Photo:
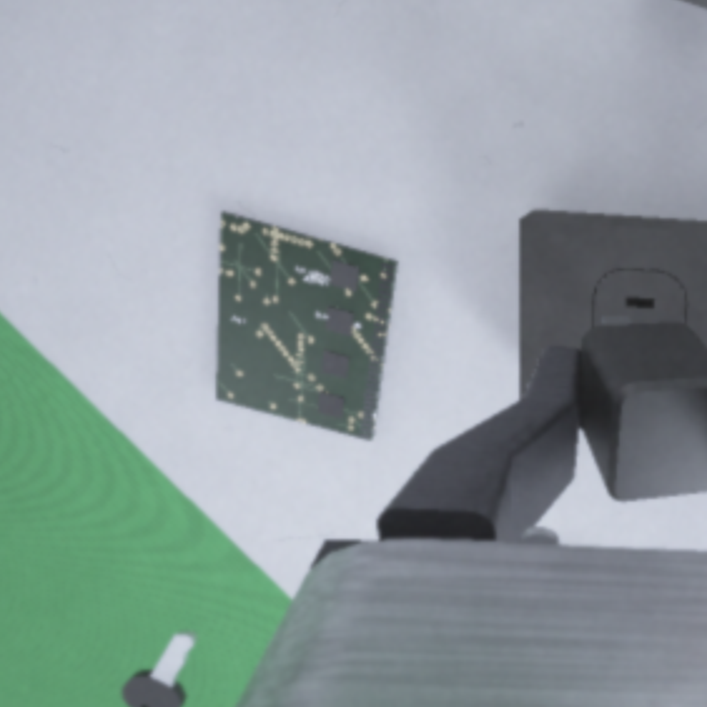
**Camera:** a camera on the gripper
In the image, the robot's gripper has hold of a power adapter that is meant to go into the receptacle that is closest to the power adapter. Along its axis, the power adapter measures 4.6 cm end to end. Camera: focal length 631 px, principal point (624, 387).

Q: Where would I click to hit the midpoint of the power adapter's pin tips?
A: (612, 342)
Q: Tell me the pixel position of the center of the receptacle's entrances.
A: (638, 326)
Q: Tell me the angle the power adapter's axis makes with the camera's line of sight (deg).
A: 29 degrees
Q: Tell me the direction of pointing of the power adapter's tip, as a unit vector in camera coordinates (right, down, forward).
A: [-0.27, -0.47, 0.84]
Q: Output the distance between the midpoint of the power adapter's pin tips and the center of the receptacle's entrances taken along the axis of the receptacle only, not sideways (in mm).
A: 10.3 mm
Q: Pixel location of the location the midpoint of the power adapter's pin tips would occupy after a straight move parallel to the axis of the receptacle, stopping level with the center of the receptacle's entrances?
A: (615, 330)
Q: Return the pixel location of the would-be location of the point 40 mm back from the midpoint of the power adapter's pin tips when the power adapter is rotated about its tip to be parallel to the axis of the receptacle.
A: (597, 411)
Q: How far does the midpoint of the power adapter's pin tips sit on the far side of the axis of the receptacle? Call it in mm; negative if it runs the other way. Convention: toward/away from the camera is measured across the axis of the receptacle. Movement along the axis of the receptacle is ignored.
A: 1.9
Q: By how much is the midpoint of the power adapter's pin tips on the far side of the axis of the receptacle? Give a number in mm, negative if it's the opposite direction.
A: 1.9
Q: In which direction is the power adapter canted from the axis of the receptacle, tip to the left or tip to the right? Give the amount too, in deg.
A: Left, 19 degrees
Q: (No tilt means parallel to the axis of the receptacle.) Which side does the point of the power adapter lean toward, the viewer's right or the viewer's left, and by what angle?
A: The viewer's left, 19°
